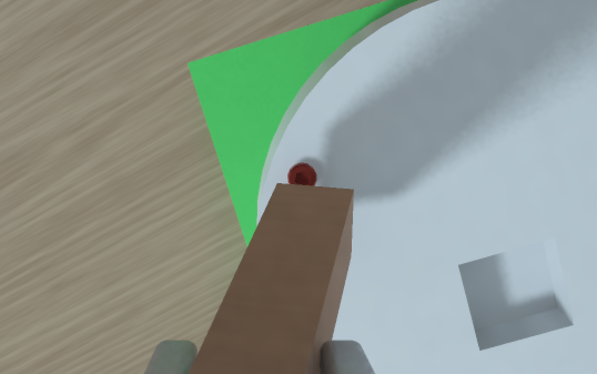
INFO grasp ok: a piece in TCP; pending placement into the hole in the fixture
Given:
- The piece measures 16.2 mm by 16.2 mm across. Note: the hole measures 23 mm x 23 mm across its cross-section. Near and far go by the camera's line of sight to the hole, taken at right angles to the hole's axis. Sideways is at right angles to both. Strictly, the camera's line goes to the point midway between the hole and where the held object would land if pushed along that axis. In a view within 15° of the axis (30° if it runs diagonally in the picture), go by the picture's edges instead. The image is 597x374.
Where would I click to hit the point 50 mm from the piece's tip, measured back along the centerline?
(265, 366)

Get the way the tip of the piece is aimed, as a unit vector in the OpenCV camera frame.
[0.23, -0.45, 0.87]

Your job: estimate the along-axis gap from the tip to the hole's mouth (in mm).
11.2 mm

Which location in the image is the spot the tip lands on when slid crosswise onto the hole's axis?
(533, 314)

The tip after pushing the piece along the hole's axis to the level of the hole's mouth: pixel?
(311, 204)

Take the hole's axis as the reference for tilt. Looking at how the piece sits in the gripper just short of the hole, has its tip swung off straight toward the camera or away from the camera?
Its tip has swung 3° toward the camera.

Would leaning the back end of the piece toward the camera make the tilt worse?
No

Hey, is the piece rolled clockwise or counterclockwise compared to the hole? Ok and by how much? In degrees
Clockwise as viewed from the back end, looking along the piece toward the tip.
clockwise, 17 degrees

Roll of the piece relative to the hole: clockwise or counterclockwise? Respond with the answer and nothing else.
clockwise

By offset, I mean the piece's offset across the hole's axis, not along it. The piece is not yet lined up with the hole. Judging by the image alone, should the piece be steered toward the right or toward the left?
Toward the right

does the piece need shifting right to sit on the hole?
yes

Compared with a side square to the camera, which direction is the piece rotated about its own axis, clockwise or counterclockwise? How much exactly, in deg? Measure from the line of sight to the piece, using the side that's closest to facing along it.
counterclockwise, 15 degrees

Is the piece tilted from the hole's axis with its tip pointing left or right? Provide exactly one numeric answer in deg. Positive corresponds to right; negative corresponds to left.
+18

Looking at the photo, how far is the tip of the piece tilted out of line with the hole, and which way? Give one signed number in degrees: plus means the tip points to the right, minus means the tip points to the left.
18°

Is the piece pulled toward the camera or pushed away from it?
pulled

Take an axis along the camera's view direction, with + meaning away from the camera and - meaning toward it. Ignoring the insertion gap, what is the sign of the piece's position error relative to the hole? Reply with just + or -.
-
